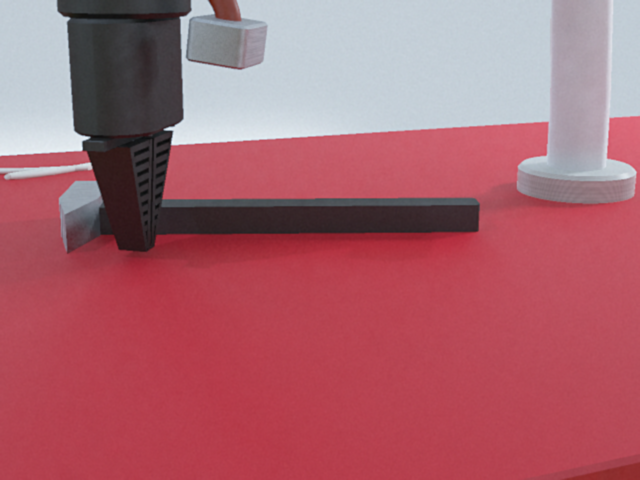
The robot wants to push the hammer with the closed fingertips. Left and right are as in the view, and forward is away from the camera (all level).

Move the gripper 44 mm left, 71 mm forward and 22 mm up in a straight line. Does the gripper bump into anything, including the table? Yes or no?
Yes
